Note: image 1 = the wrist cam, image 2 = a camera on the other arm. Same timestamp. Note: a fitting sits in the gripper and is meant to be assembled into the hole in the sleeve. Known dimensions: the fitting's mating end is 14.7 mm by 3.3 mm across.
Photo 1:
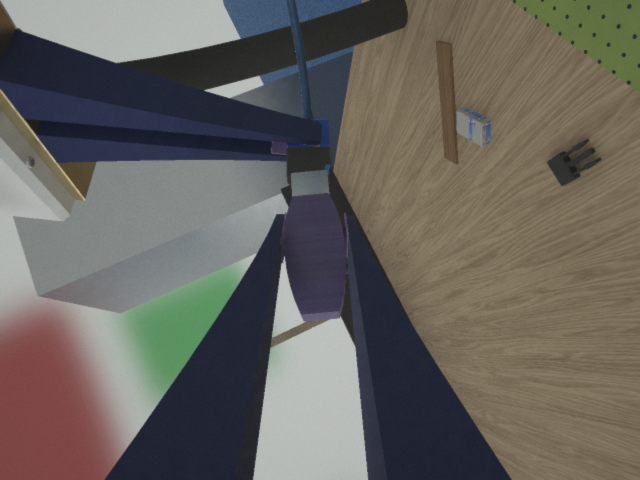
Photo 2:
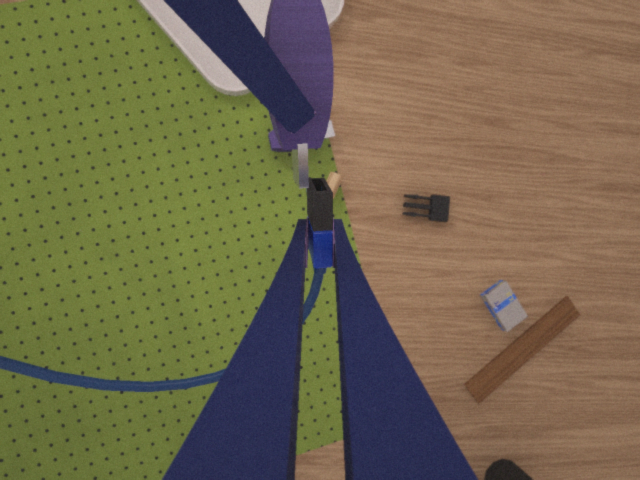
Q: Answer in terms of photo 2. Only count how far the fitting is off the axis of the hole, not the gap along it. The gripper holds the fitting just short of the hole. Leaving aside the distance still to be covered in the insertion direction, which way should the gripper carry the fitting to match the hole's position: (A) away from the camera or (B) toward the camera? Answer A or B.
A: A

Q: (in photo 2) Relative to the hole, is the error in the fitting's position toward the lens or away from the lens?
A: Toward the lens

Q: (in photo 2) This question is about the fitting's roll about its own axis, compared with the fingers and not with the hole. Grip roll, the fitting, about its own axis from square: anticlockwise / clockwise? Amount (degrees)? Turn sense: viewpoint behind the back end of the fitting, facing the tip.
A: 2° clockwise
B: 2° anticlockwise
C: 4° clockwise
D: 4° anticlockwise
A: D

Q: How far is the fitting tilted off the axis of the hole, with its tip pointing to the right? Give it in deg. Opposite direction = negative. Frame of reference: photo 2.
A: 0

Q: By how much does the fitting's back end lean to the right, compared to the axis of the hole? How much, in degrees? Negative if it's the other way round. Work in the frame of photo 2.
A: 0

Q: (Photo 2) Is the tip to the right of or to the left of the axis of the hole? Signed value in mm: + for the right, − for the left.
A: -6.5

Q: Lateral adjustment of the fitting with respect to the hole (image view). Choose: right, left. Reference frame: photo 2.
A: Right

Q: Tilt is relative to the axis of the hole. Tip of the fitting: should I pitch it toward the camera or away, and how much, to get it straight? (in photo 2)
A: Away, 3°

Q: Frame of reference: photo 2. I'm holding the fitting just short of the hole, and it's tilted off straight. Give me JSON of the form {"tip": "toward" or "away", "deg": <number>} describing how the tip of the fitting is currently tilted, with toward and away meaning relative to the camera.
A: {"tip": "toward", "deg": 3}
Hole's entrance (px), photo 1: [308, 180]
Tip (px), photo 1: [309, 173]
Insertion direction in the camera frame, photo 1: [-0.03, -0.92, 0.38]
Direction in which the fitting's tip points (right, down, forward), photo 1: [-0.08, -0.92, 0.38]
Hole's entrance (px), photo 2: [318, 184]
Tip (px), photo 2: [300, 183]
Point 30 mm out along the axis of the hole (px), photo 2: [317, 96]
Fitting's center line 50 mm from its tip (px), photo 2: [294, 26]
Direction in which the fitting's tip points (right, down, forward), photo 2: [0.02, 0.93, 0.36]
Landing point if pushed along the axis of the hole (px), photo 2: [300, 185]
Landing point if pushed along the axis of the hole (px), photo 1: [309, 171]
